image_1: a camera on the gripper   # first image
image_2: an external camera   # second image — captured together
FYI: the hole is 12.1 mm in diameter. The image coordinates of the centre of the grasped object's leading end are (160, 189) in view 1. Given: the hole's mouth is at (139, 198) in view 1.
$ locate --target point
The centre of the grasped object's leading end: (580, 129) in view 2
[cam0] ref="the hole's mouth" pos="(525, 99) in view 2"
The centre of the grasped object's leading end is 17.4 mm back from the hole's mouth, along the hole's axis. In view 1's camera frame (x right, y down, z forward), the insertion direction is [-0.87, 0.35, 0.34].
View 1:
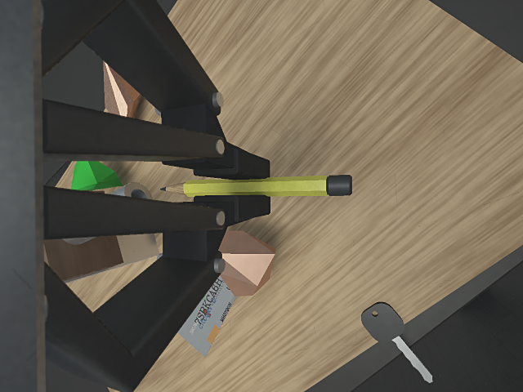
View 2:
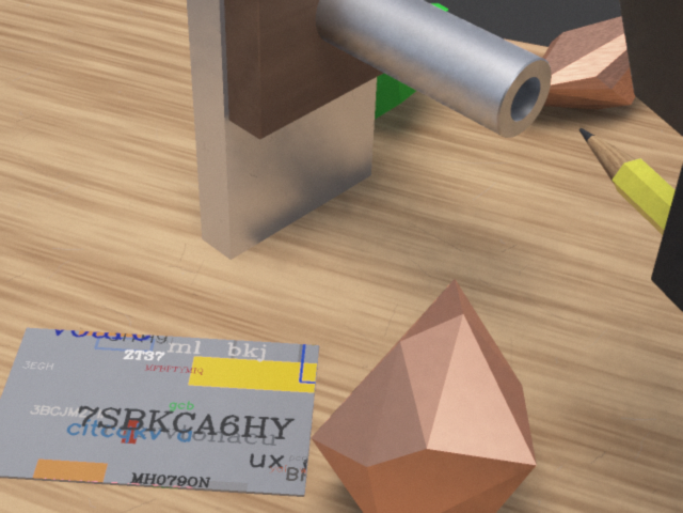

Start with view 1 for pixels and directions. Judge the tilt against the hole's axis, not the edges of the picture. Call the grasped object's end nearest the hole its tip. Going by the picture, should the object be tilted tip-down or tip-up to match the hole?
tip-down

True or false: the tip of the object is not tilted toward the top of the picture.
False

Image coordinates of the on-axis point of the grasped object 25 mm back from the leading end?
(196, 188)

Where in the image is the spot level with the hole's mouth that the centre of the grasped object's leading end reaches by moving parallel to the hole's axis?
(139, 199)

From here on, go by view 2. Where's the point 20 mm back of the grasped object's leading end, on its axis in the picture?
(629, 175)

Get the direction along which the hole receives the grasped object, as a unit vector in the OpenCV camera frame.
[-0.71, -0.47, 0.52]

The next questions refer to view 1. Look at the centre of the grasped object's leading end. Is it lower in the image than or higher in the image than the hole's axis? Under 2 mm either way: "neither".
neither

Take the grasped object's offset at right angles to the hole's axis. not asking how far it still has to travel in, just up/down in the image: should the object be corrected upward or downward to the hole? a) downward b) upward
b

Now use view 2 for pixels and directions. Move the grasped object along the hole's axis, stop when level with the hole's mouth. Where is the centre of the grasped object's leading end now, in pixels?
(523, 100)

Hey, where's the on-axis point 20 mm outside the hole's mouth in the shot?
(591, 132)

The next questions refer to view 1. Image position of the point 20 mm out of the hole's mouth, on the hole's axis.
(163, 186)

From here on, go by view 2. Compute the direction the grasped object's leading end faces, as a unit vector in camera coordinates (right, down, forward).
[-0.43, -0.60, 0.67]

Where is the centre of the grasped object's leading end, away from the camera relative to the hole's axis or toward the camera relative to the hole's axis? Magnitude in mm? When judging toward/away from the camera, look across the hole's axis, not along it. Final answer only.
0.7 mm toward

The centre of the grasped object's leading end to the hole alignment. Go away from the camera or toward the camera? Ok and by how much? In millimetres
0.7 mm away

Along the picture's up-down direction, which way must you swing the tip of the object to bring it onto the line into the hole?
Downward
